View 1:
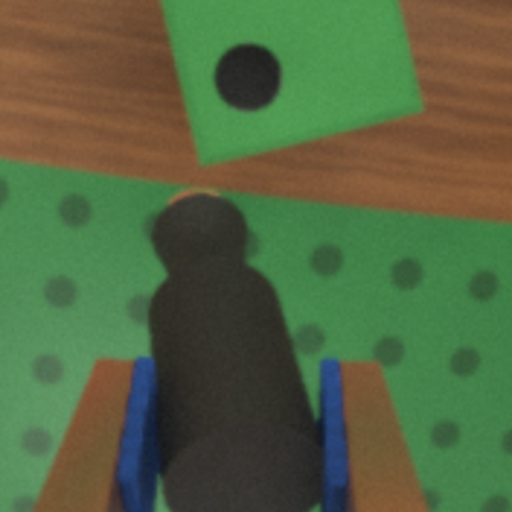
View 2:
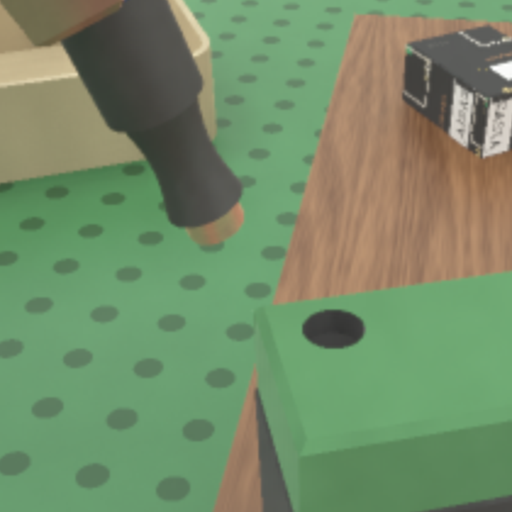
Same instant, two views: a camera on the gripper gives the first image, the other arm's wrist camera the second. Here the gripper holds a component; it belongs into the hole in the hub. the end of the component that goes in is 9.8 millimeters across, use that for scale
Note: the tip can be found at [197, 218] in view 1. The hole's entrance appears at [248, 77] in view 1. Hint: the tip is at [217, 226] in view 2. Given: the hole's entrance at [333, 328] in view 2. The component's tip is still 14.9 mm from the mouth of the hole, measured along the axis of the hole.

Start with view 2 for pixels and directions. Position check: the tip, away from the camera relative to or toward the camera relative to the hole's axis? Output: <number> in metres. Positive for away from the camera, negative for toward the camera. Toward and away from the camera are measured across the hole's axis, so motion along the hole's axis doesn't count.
0.009
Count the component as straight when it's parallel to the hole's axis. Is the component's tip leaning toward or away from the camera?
It's leaning away from the camera.
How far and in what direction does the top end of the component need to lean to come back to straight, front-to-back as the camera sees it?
3.9° away from the camera
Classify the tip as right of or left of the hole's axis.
Left
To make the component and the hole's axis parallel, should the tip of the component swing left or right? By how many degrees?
Left, 18.6 degrees
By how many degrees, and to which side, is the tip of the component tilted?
18.6° to the right
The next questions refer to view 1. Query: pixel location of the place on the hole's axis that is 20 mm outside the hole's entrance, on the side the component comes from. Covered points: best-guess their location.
[257, 81]
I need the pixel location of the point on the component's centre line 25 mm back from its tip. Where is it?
[215, 322]
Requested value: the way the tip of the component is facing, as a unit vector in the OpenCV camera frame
[-0.16, -0.32, 0.93]
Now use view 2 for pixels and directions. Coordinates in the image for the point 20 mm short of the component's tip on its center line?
[164, 121]
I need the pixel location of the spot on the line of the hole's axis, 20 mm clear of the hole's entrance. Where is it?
[335, 225]
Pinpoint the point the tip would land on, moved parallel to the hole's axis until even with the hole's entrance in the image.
[223, 299]
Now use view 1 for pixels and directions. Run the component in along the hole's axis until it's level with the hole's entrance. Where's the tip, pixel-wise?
[197, 200]
